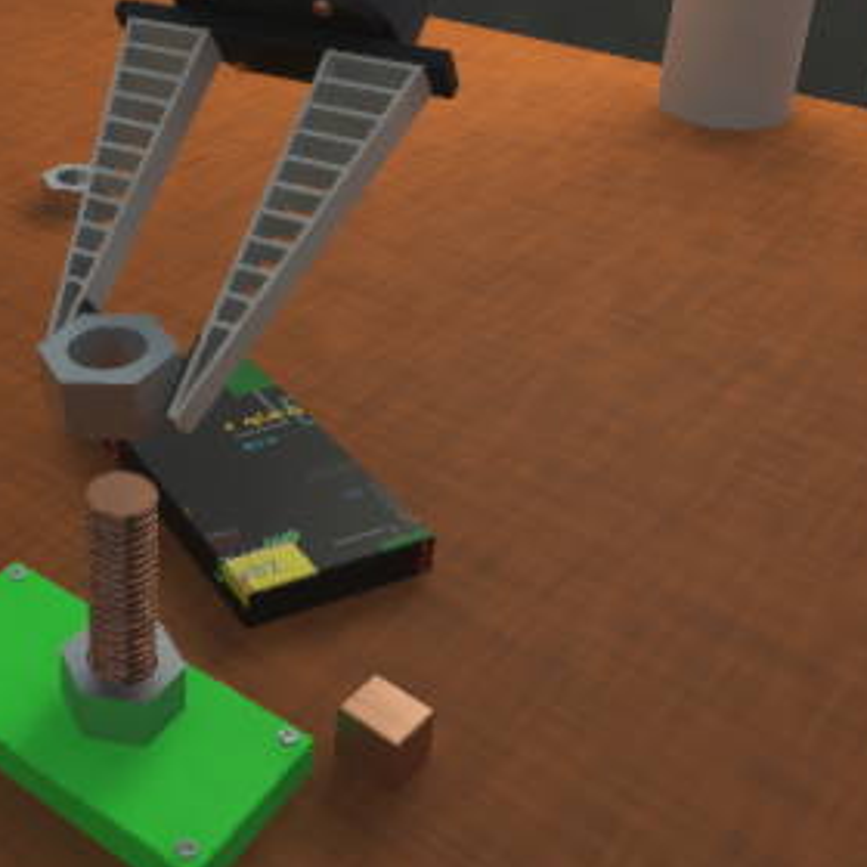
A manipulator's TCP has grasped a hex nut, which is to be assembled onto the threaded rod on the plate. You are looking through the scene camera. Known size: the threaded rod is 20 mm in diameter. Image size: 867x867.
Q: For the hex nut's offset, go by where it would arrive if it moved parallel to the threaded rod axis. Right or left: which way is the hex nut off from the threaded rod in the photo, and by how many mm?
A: Left, 2 mm
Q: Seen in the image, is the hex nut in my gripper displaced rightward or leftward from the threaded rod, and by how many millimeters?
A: Leftward, 2 mm
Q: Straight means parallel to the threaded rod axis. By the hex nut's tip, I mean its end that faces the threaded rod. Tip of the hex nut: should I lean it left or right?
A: Left.
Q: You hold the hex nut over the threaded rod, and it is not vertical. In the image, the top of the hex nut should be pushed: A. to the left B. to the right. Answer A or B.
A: B
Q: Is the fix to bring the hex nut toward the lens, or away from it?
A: Away from the lens, 4 mm.
